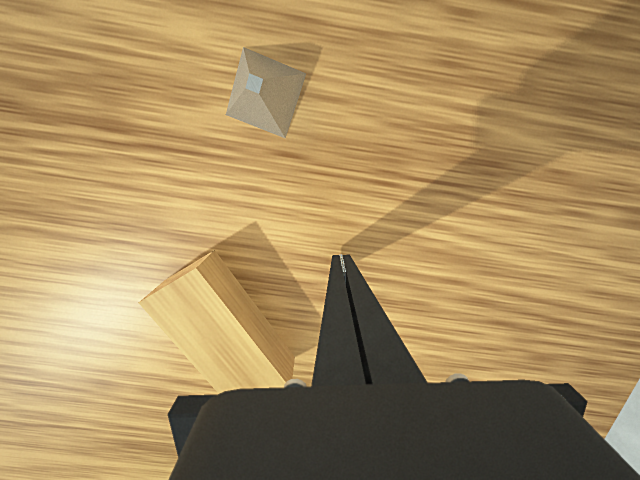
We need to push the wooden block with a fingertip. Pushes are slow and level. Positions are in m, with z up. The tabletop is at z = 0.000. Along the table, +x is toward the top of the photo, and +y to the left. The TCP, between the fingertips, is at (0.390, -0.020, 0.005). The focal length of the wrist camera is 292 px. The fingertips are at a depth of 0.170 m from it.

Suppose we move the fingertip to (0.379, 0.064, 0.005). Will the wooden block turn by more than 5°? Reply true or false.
true

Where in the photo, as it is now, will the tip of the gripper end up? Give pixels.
(198, 278)

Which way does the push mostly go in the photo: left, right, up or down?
left

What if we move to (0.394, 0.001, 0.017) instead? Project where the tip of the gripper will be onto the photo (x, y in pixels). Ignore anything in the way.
(302, 263)
